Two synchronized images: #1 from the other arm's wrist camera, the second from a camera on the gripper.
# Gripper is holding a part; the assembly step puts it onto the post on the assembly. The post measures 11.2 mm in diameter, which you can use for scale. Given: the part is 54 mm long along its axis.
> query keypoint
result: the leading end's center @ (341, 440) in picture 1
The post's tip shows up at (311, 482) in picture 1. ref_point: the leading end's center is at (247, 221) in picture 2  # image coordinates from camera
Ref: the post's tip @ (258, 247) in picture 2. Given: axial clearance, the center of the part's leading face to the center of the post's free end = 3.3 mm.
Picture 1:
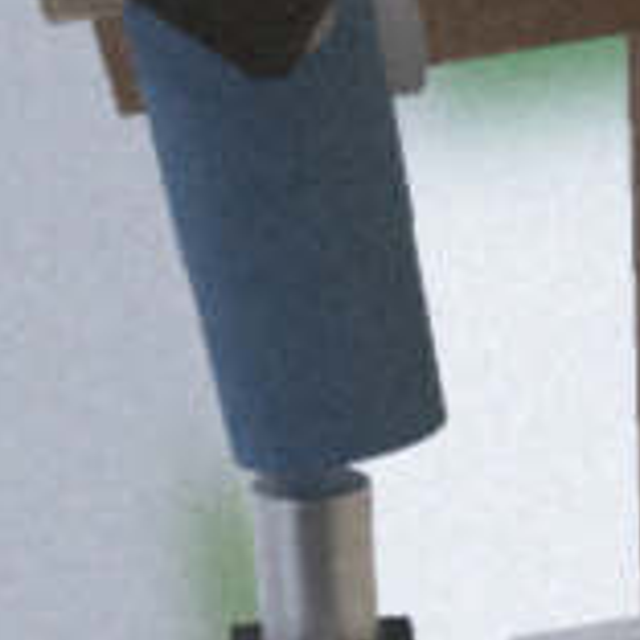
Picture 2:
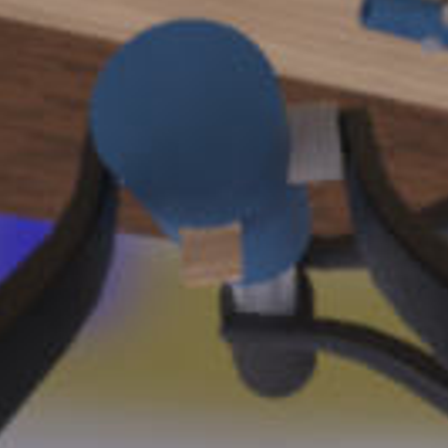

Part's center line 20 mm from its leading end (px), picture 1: (295, 221)
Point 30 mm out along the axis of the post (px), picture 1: (288, 140)
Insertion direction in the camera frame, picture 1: [0.02, 0.93, 0.38]
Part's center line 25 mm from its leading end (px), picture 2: (224, 178)
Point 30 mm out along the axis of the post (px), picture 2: (245, 169)
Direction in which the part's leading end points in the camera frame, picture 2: [0.02, 0.34, 0.94]
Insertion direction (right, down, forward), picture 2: [-0.03, 0.47, 0.88]
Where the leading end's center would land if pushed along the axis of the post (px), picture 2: (249, 229)
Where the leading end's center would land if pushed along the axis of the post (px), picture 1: (343, 474)
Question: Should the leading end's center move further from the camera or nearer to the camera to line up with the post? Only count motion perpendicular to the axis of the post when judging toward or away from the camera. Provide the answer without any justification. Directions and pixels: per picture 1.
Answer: Nearer
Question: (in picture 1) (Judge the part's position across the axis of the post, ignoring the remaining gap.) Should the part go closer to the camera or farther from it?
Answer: Closer
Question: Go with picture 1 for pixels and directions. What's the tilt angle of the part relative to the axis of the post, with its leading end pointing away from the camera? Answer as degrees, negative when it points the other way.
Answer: -2.7
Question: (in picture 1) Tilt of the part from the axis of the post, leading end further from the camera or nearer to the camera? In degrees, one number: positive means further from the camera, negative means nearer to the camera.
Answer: -2.7
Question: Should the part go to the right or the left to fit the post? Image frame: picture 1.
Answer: It should go to the left.
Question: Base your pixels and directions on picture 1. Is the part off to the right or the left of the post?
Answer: It's off to the right.
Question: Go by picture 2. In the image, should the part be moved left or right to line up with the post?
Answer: Right
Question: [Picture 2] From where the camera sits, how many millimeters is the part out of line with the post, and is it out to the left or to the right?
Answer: 1 mm, to the left
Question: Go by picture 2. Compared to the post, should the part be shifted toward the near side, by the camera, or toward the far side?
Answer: Toward the near side, 3 mm.
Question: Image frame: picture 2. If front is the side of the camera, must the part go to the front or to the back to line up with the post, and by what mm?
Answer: To the front, 3 mm.
